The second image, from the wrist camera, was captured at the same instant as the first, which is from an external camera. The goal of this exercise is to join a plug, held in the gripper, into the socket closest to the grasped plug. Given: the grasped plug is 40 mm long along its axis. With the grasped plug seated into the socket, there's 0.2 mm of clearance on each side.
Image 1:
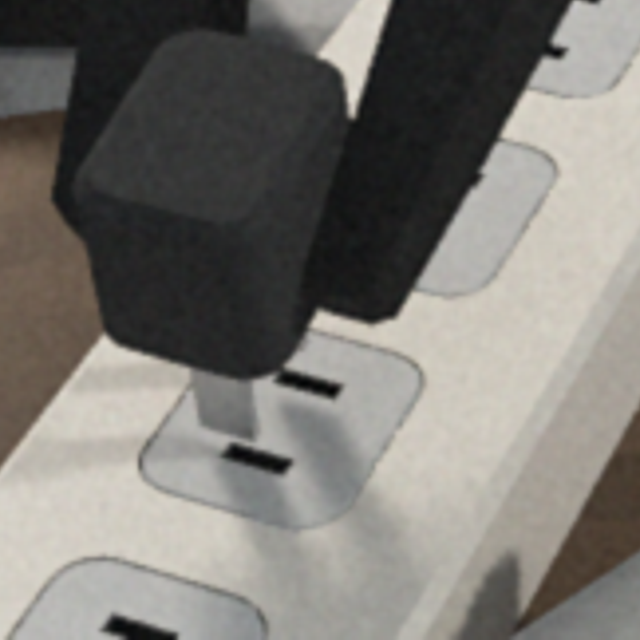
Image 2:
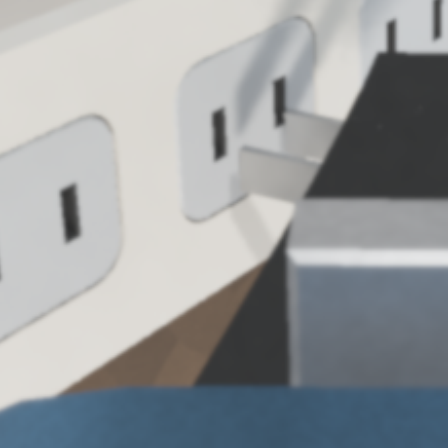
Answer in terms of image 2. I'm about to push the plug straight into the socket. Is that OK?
Not yet. Swing the plug's rear end 5° toward the bottom of the picture and 9° nearer to the camera, pivoting on its tip. Move the plug 3 mm toward the top of the picture and 1 mm nearer to the camera. Then push it straight in.
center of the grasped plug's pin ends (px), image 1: [255, 386]
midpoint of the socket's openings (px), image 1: [283, 420]
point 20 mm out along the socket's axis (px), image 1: [277, 272]
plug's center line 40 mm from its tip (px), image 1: [209, 125]
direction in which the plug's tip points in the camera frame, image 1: [0.09, 0.77, 0.63]
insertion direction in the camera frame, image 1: [0.01, 0.87, 0.50]
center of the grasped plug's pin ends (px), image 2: [263, 148]
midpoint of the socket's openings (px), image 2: [250, 117]
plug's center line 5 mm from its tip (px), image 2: [295, 155]
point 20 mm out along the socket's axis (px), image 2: [367, 156]
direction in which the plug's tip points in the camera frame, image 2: [-0.93, -0.19, 0.33]
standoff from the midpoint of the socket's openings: 3 mm
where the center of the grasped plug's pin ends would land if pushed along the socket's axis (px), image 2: [247, 143]
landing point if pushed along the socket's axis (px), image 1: [256, 407]
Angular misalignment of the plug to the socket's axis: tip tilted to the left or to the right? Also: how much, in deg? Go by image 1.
right, 5°
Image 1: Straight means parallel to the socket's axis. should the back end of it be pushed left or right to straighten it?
right
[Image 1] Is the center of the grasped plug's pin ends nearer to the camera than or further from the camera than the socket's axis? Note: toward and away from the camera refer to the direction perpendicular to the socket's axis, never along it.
further
